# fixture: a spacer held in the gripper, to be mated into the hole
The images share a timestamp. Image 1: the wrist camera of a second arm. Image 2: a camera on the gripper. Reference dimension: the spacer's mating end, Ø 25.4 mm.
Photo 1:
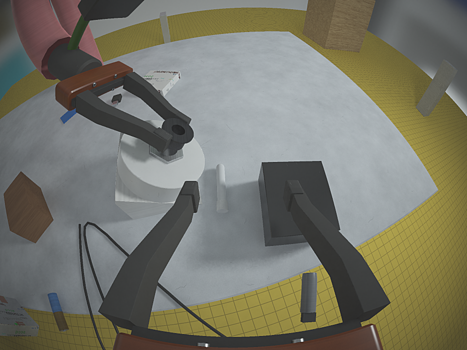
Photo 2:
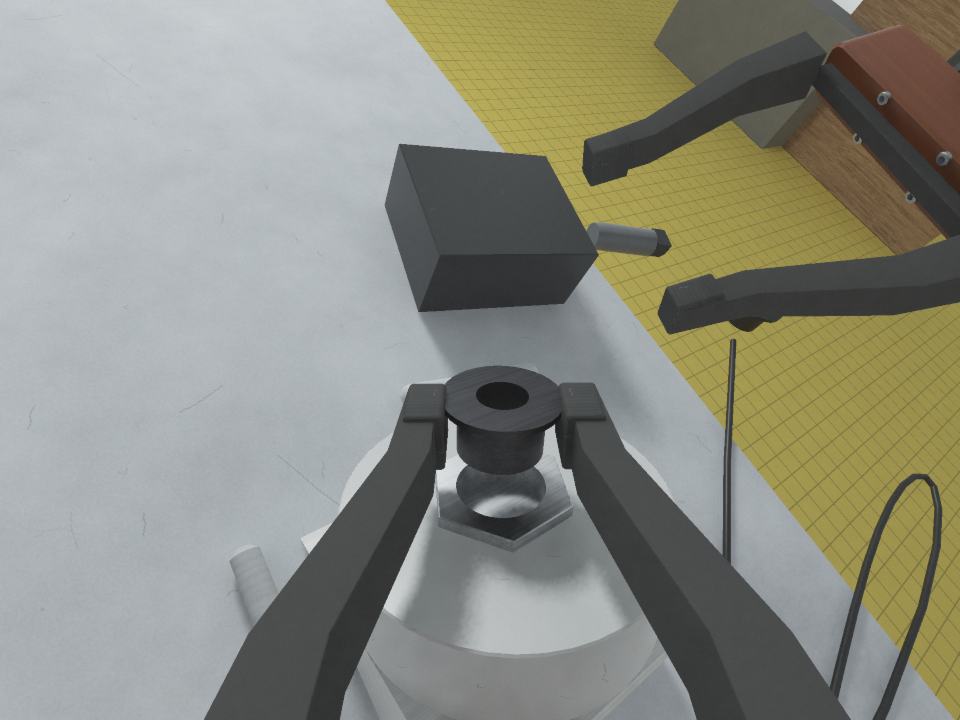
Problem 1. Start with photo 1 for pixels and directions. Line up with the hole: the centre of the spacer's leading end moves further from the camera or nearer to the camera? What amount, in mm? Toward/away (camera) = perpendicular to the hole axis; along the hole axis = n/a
Further, 0.6 mm
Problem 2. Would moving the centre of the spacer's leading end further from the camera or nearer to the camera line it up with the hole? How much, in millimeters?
Further, 0.6 mm
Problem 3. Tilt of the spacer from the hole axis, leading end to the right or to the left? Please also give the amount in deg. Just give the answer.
Left, 1°
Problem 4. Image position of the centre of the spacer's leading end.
[172, 141]
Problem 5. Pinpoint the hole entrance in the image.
[166, 146]
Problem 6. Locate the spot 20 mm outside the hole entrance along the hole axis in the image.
[172, 133]
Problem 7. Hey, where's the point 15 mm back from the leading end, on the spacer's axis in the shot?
[177, 131]
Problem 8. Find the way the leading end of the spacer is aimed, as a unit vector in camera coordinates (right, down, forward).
[-0.52, 0.55, 0.65]
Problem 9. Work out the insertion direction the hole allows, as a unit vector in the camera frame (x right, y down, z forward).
[-0.50, 0.58, 0.64]
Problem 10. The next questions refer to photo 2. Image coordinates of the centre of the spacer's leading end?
[499, 446]
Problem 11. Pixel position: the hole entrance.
[500, 484]
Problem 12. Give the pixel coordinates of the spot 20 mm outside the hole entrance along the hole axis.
[502, 429]
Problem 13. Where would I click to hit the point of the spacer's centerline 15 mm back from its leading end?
[502, 403]
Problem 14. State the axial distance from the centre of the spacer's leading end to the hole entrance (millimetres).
10.9 mm
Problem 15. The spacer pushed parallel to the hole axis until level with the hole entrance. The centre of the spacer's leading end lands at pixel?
[498, 475]
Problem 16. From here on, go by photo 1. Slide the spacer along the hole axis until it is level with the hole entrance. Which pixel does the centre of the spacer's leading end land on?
[169, 148]
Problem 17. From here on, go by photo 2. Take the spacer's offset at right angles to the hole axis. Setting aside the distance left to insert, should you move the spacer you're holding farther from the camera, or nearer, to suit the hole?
Nearer
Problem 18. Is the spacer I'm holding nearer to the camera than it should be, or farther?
It's farther than it should be.
